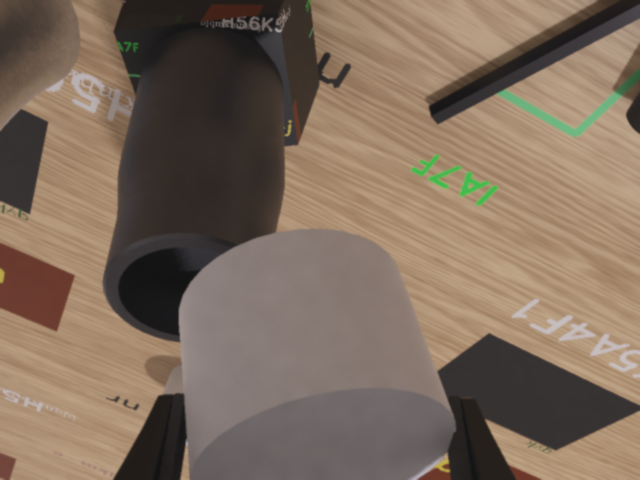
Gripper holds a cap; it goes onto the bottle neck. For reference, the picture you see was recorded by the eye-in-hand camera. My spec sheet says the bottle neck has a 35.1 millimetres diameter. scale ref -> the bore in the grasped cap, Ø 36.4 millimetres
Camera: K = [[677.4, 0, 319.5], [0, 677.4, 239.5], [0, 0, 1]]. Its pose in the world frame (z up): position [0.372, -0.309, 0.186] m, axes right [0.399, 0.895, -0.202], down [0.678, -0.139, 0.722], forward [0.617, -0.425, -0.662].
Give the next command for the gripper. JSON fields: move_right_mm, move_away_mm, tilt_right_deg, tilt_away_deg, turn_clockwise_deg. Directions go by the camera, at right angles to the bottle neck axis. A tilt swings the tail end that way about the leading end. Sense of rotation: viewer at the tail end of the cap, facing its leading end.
{"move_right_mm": -19.7, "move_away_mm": 12.9, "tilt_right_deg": -9, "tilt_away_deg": 0, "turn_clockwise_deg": 0}
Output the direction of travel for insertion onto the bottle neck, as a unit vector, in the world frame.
[-0.08, -0.24, -0.97]
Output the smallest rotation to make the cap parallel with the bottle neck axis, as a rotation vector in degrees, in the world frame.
[8, -4, 0]
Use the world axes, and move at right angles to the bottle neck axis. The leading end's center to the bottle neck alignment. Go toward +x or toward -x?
+x
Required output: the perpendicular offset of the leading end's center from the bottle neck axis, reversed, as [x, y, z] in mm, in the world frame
[1.3, -22.9, 5.5]
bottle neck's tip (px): [190, 295]
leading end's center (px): [293, 307]
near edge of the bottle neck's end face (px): [188, 238]
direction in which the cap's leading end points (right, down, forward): [-0.19, -0.72, 0.67]
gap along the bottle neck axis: 12.3 mm
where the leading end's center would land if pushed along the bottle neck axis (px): [291, 257]
